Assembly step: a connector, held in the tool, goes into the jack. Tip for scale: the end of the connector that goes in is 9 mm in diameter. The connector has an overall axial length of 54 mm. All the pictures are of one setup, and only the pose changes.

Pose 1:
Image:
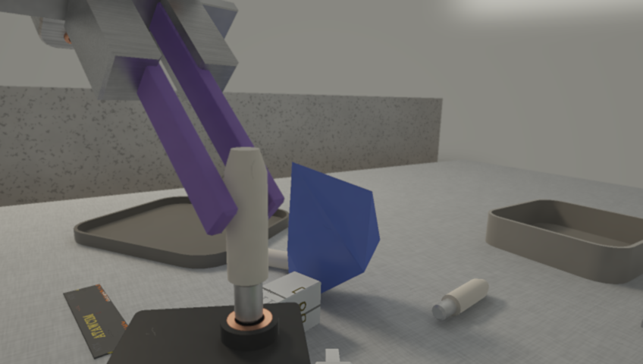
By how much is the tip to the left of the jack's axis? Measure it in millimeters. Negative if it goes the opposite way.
0.2

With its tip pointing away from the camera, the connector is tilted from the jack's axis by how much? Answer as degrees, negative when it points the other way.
0

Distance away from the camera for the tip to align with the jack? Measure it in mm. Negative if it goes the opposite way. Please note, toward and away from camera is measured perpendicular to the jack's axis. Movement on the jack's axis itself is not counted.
0.1

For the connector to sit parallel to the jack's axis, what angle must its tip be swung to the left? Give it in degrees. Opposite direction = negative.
0

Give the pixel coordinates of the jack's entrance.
(249, 318)

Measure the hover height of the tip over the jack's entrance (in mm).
0.2 mm

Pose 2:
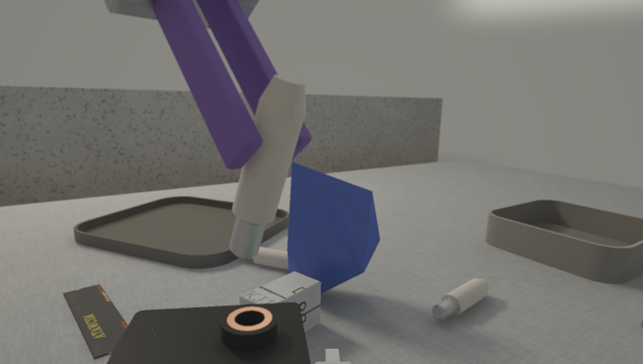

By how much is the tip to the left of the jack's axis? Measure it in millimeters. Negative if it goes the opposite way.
1.7

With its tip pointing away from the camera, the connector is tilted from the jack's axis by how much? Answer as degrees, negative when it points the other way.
13

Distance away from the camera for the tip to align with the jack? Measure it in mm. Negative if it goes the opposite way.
0.2

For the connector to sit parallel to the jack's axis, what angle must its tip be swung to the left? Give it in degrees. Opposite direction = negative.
-14

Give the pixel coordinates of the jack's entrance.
(249, 318)

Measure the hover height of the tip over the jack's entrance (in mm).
22.4 mm

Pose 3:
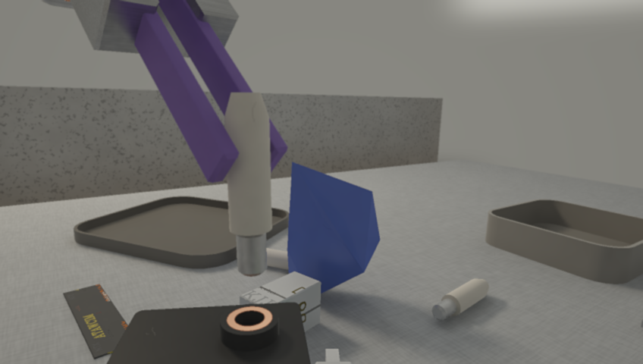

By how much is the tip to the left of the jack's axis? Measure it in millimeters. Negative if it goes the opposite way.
-1.1

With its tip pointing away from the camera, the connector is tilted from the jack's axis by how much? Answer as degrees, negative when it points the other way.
0

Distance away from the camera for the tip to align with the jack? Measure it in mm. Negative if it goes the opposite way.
1.2

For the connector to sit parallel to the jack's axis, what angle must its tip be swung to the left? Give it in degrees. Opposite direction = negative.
1

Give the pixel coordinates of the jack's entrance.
(249, 318)

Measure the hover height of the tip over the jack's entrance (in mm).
16.1 mm

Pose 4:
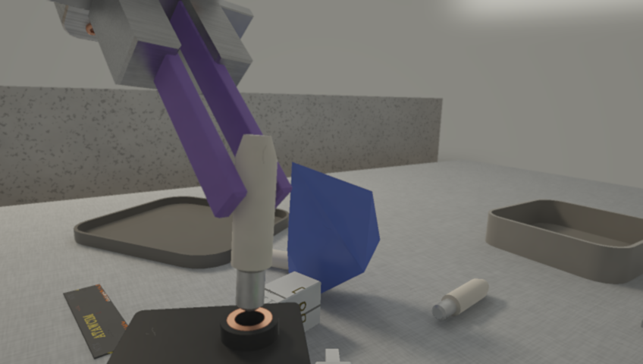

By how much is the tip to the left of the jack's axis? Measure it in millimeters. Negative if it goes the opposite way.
0.0

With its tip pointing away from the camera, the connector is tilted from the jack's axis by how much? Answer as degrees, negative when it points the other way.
-4

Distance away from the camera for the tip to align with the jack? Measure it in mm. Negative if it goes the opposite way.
0.0

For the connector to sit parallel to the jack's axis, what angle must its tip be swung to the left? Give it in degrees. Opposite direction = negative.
-3

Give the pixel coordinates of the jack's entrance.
(249, 318)

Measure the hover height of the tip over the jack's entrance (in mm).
4.0 mm

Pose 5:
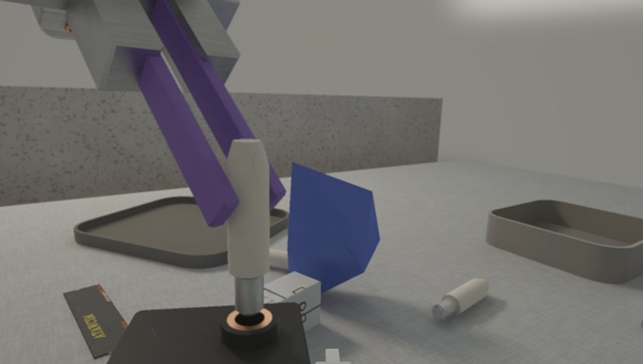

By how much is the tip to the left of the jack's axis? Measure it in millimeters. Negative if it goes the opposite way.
0.0

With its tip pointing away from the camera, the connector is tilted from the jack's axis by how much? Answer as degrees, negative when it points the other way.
0

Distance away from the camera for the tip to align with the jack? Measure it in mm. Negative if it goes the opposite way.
0.0

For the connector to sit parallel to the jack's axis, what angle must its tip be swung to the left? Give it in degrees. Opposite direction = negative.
0

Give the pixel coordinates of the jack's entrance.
(249, 318)

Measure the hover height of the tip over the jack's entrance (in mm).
2.6 mm

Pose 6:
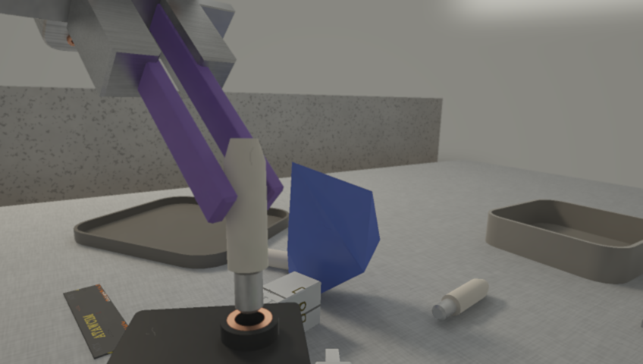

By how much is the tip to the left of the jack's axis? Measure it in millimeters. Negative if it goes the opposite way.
0.1

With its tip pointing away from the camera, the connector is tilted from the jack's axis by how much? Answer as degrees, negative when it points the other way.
-6

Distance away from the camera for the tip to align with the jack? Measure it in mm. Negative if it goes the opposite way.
-0.1

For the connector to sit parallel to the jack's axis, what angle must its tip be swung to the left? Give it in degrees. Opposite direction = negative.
1

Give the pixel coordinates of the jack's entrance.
(249, 318)

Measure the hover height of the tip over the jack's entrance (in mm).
3.0 mm

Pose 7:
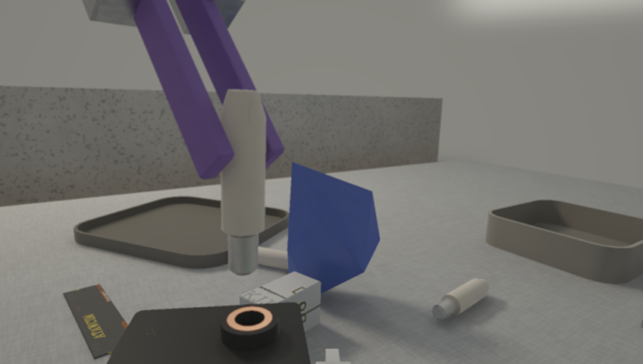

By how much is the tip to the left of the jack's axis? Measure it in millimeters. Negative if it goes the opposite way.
1.7

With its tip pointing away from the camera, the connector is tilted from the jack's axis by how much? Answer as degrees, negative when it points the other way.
3

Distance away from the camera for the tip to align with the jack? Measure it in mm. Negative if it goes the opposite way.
1.1

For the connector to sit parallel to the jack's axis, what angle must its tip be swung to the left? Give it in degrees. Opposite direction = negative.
-1

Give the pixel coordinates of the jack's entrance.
(249, 318)

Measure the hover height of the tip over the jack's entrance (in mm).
16.8 mm

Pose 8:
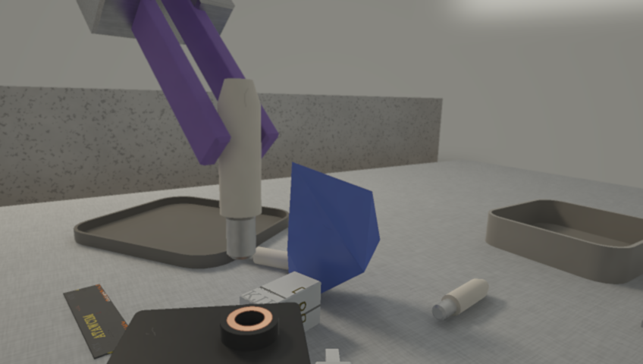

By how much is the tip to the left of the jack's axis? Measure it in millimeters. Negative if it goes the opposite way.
2.3

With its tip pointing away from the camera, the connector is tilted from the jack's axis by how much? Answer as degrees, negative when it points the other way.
-3

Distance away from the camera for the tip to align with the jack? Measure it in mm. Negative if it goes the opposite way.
-2.9

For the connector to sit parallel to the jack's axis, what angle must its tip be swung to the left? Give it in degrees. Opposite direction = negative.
0

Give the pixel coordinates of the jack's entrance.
(249, 318)

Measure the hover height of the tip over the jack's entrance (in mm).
19.9 mm
